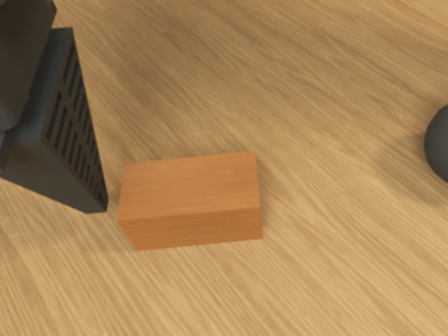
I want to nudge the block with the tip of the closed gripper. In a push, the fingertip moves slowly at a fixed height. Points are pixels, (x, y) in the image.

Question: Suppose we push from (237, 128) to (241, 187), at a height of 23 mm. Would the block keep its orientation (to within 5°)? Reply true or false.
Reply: false
